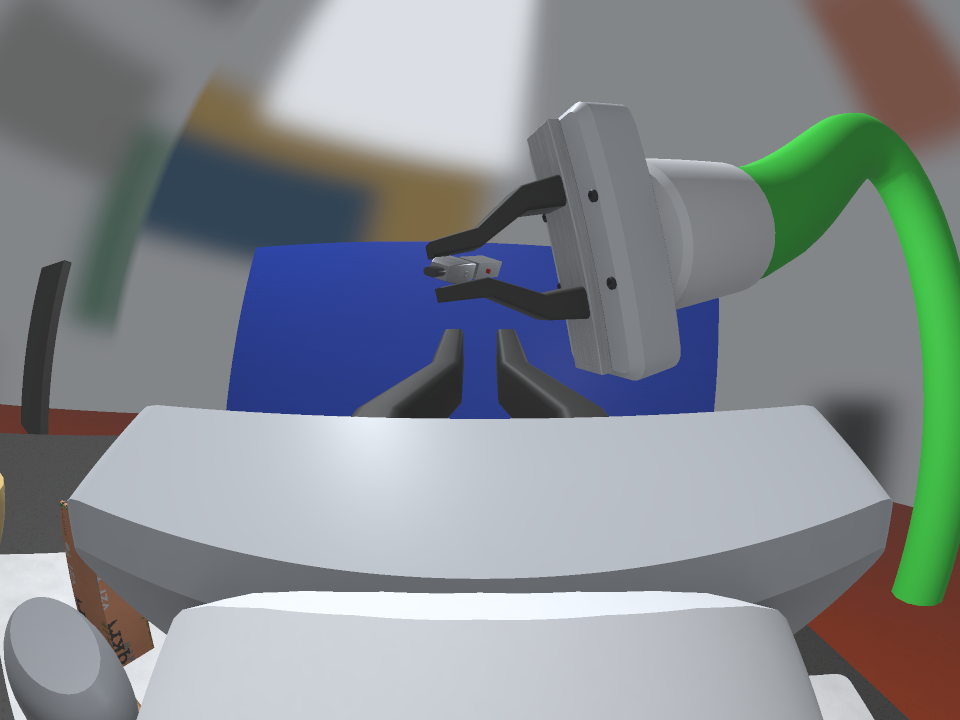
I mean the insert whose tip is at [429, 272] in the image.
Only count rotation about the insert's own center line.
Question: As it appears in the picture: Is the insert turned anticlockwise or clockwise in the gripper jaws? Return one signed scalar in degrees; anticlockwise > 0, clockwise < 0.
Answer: -30
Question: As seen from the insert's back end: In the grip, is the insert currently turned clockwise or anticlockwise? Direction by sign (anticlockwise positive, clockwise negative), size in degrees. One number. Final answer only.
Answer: 30
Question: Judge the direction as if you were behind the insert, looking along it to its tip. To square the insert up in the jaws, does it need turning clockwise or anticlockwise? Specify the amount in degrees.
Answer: 30 degrees clockwise
